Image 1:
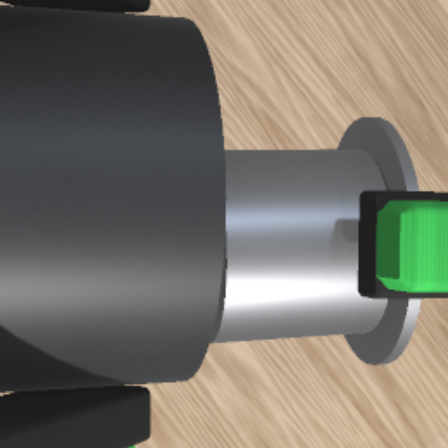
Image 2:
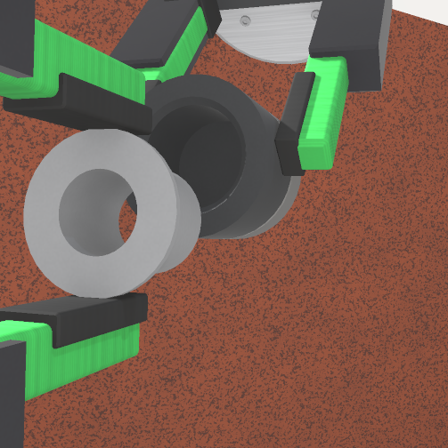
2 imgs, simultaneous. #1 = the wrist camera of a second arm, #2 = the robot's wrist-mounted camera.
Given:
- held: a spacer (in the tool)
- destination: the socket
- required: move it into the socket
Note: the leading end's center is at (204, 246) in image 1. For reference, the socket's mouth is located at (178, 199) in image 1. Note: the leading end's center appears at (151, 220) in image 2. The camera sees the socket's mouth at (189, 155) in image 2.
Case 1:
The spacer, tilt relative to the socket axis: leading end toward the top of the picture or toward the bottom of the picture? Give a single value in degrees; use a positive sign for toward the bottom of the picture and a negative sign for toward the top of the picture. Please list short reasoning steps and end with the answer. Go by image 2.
Leading end at (151, 220)
20 mm back along its center line: (115, 215)
If it were straight, that would be at (114, 217)
The difference has a component of 3.0 px toward the top of the picture
At about 3.96 px/mm, that's 3.0 / 3.96 = 0.8 mm
Its tail end leans asin(0.8 / 20) = 2° that way, so its leading end points toward the bottom of the picture
Answer: 2
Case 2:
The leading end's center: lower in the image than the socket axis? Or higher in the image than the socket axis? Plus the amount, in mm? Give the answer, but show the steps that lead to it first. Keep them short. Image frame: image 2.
Leading end at (151, 220), socket at (189, 155)
Gap along the axis ≈ 8.7 mm
Pushed straight in, it lands at (165, 221)
Its miss has a component of 69.4 px toward the bottom of the picture
Scale that way ≈ 3.34 px/mm
Offset = 69.4 / 3.34 = 20.8 mm
Answer: lower, 20.8 mm
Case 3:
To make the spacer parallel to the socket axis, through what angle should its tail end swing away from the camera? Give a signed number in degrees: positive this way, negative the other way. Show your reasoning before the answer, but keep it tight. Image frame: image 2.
If it were straight, the spacer would be seen about 28° from end-on
It's seen about 27° from end-on
Its tail end leans 28 - 27 = 1° nearer to the camera, so its leading end points further from the camera
Answer: 1
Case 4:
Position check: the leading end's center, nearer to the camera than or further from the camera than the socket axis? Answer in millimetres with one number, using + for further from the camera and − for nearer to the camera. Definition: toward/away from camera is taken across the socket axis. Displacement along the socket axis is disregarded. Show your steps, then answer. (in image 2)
Image 2: leading end at (151, 220), socket at (189, 155)
Image 1: leading end at (204, 246), socket at (178, 199)
Let g be the gap along the axis, d the offset away from image 2's camera, and s the offset downward in image 2
s ≈ 20.8 mm
In image 2 it looks 4.2 mm out along the axis: 0.43 g + 0.89 d - 0.13 s = 4.2
In image 1 it looks 4.0 mm out along the axis: 0.97 g + 0.04 d - 0.22 s = 4.0
Solving: g = 8.7 mm, d = 3.6 mm
Answer: 3.6
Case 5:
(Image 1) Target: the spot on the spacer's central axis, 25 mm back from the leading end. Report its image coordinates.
(354, 241)
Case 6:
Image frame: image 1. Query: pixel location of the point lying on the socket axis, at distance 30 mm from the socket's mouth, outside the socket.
(379, 200)
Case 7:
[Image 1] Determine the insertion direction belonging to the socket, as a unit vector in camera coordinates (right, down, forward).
[-0.92, 0.00, -0.39]
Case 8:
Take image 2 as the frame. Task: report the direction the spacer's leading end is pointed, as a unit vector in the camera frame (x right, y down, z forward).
[0.25, 0.08, 0.96]
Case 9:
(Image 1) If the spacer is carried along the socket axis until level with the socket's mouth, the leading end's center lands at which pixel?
(148, 247)
